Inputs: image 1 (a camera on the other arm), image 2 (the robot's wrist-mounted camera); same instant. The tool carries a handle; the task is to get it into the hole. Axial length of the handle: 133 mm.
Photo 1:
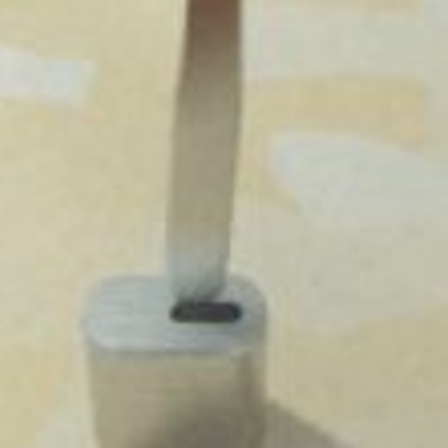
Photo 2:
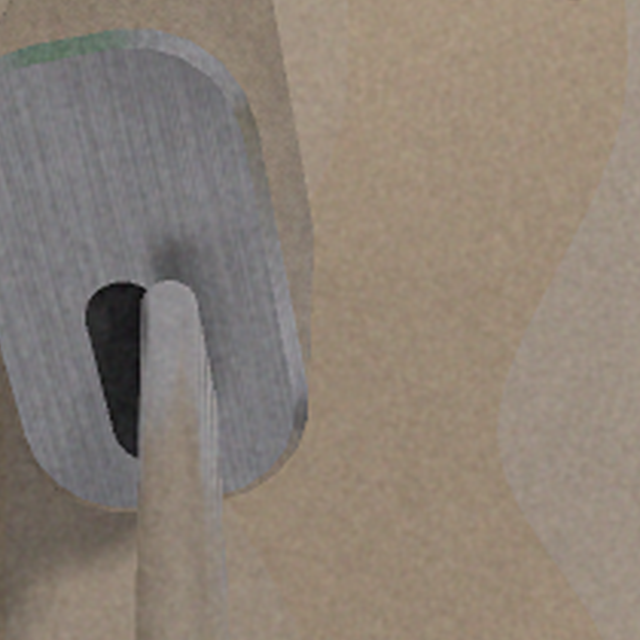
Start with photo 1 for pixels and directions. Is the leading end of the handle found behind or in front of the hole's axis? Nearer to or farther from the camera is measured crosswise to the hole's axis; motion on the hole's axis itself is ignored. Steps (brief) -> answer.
Photo 1: leading end at (193, 297), hole at (205, 312)
Photo 2: leading end at (180, 338), hole at (137, 373)
Let g be the gap along the axis, d the offset away from photo 1's camera, and s the offset to the right in photo 1
s ≈ -2.7 mm
In photo 1 it looks 3.4 mm out along the axis: 0.69 g + 0.72 d + 0.01 s = 3.4
In photo 2 it looks 2.8 mm across the axis (right is positive): 0.92 d + 0.4 s = 2.8
Solving: g = 0.6 mm, d = 4.2 mm
=> behind
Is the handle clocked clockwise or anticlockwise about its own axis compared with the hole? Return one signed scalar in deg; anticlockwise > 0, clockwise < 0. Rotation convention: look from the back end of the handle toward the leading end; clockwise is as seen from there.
-2
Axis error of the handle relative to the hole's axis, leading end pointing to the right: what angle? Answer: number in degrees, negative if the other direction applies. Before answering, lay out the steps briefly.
Leading end at (193, 297)
50 mm back along its center line: (206, 113)
If it were straight, that would be at (187, 122)
The difference has a component of 19.4 px to the right
At about 4.97 px/mm, that's 19.4 / 4.97 = 3.9 mm
Its back end leans asin(3.9 / 50) = 4° that way, so its leading end points to the left
=> -4
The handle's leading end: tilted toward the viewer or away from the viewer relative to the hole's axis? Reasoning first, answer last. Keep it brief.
If it were straight, the handle would be seen about 44° from end-on
It's seen about 48° from end-on
Its back end leans 48 - 44 = 4° away from the viewer, so its leading end points toward the viewer
=> toward
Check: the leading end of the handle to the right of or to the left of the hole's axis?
left
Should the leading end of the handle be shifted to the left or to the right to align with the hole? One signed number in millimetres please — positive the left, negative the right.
-2.7
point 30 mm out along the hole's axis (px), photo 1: (203, 212)
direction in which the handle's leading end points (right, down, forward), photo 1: [0.00, 0.82, 0.58]
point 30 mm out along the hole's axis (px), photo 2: (98, 555)
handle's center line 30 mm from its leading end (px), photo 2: (183, 540)
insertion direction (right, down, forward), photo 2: [0.07, -0.55, 0.84]
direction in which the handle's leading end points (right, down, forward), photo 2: [-0.01, -0.60, 0.80]
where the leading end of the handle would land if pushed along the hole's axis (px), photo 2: (180, 336)
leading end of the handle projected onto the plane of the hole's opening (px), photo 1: (193, 299)
